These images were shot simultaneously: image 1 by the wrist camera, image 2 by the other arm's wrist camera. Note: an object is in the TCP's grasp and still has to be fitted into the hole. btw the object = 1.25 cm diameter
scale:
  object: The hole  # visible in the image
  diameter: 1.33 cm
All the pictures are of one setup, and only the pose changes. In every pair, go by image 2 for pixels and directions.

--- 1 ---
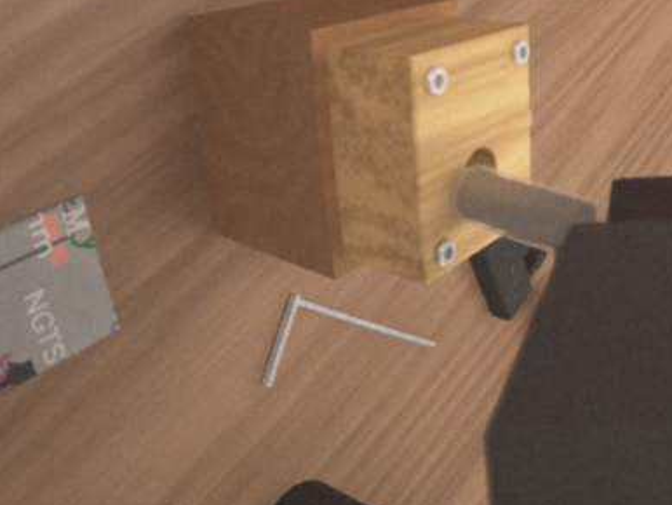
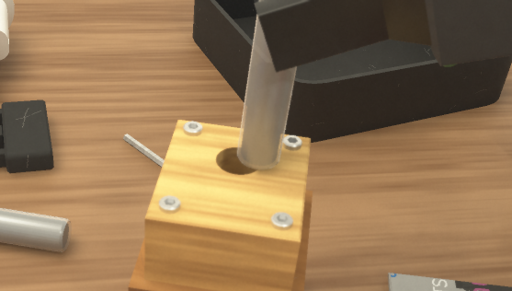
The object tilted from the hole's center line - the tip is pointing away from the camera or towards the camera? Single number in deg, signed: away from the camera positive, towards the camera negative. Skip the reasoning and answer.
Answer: -4
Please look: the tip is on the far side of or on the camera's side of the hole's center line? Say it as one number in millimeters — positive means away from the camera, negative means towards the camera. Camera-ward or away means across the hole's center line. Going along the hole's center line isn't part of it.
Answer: 1.1
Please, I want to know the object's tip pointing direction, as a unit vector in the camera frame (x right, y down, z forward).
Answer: [-0.11, 0.79, 0.60]

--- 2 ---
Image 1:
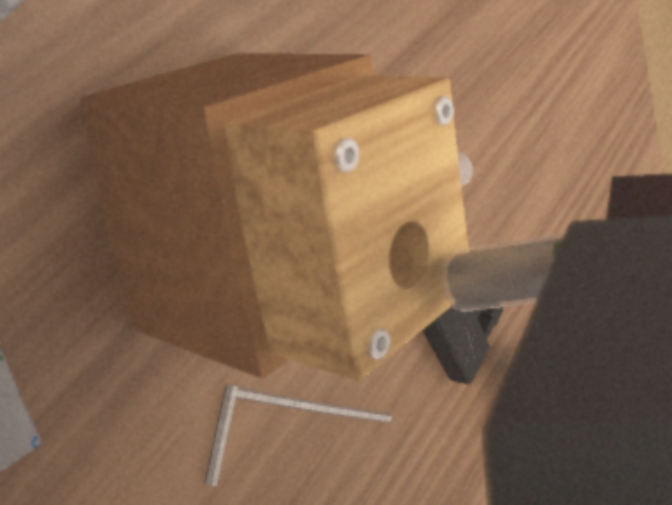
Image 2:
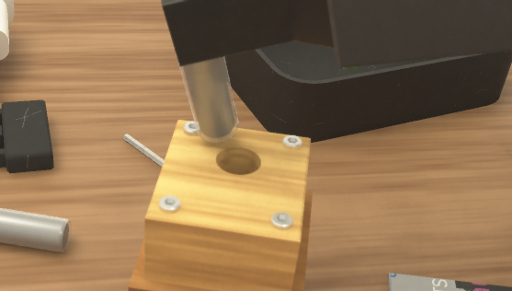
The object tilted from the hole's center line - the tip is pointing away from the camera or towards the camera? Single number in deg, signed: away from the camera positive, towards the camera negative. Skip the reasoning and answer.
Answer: 10
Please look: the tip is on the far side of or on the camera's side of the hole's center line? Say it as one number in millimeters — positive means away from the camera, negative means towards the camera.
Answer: 8.9
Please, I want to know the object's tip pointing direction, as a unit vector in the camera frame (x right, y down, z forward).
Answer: [0.17, 0.63, 0.76]

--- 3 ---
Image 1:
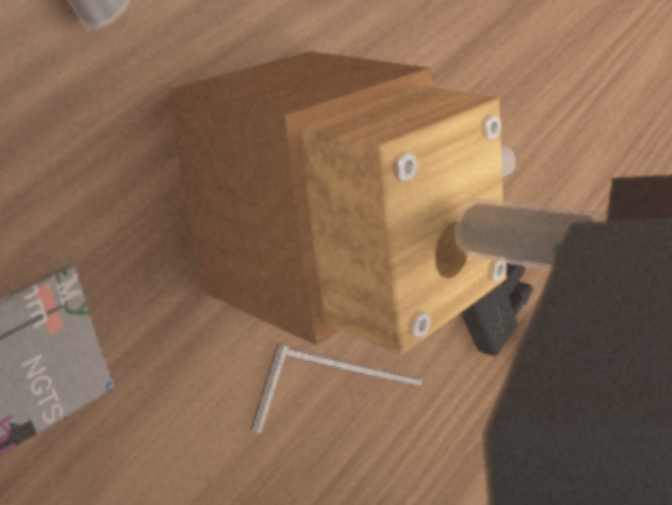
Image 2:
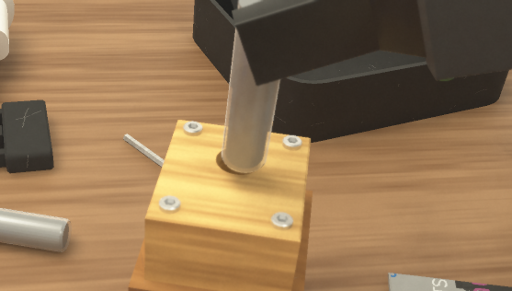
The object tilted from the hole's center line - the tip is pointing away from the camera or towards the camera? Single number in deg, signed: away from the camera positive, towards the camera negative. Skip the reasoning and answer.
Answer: 7
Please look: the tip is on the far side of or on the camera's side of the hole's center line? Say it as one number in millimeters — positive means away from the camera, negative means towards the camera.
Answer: -8.0
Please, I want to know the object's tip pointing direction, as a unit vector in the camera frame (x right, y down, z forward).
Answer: [-0.09, 0.67, 0.74]

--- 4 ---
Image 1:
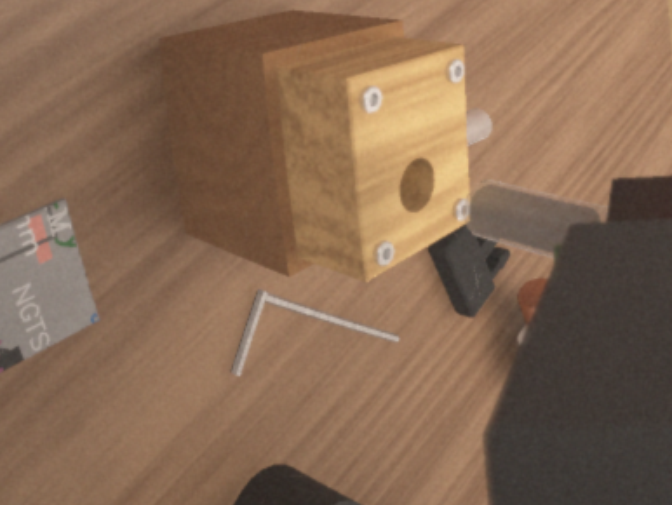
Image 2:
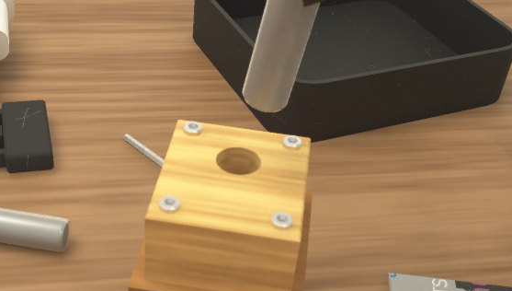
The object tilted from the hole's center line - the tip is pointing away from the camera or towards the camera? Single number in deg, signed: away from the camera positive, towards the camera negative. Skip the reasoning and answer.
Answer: 3
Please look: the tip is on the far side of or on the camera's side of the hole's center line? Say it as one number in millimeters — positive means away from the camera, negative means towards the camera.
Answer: -1.3
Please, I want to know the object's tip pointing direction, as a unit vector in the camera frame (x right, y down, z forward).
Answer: [-0.21, 0.69, 0.69]

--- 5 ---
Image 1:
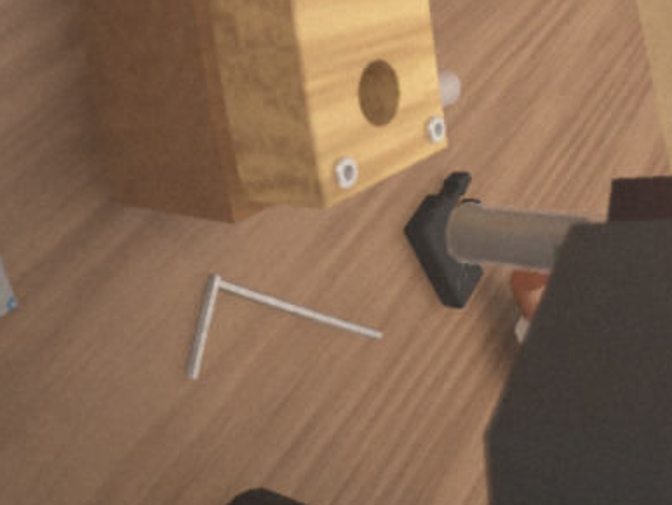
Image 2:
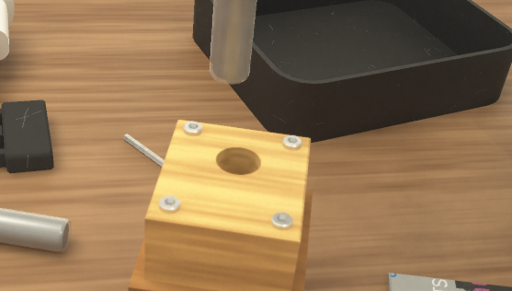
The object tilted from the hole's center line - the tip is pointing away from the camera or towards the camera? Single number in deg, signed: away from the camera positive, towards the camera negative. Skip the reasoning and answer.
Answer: -1
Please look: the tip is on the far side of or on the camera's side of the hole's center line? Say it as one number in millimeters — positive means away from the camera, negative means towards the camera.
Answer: 31.9
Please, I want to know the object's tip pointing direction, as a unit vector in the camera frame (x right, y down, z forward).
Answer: [-0.07, 0.76, 0.64]

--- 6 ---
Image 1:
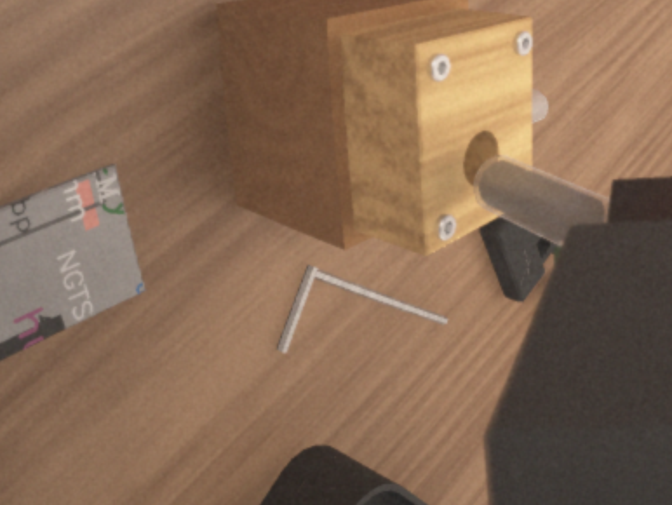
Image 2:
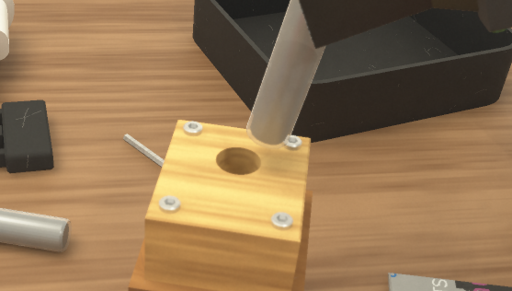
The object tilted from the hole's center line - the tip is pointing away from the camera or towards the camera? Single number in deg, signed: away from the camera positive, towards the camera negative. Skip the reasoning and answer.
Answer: -2
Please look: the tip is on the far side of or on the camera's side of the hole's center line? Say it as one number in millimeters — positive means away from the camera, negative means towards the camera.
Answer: 1.0
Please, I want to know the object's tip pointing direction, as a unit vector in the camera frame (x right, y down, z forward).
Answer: [-0.27, 0.74, 0.62]
